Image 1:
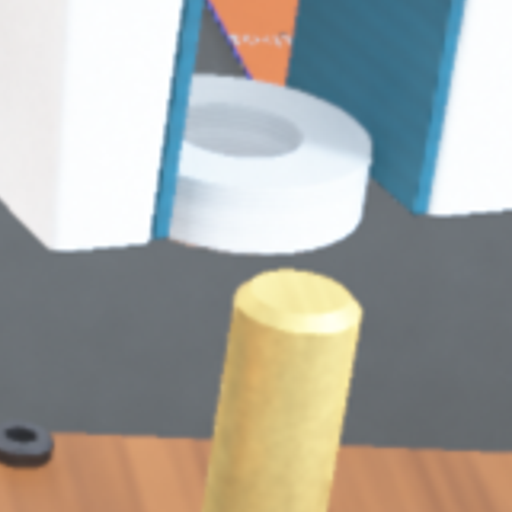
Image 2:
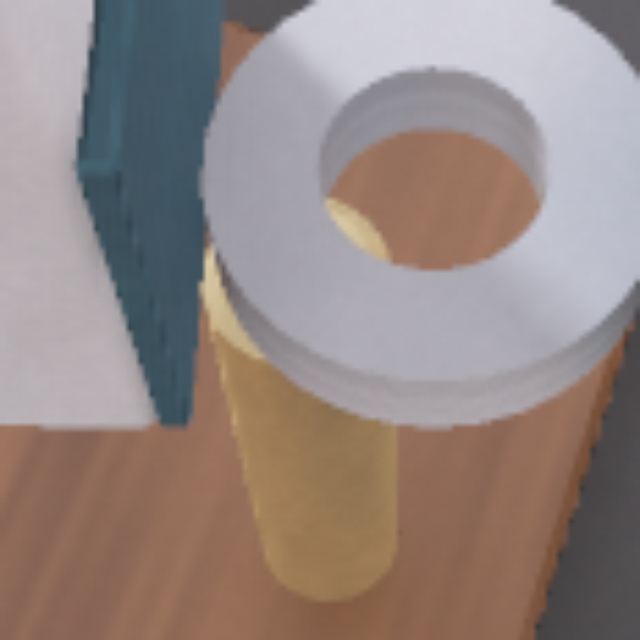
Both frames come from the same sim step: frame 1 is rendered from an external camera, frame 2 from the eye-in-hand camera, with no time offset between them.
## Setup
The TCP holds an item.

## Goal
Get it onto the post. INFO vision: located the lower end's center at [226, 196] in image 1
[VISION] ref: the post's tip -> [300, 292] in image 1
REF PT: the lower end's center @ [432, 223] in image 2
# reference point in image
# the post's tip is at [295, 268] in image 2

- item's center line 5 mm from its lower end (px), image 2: [433, 174]
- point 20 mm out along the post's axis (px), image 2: [270, 69]
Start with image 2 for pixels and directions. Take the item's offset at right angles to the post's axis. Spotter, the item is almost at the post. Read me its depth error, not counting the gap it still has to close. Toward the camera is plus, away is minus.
+2.2 mm
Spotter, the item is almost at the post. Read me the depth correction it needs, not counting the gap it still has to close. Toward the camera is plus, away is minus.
-2.2 mm
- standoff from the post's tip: 8.6 mm
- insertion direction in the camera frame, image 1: [-0.10, 0.84, 0.53]
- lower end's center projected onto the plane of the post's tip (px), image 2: [431, 297]
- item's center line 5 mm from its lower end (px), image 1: [235, 139]
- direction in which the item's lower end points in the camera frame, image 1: [-0.10, 0.84, 0.53]
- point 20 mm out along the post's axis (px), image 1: [337, 66]
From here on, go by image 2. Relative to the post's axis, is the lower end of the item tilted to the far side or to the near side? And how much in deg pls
0 degrees
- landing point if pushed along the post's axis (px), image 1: [211, 292]
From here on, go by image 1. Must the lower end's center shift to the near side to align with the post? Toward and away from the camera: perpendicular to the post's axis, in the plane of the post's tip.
no
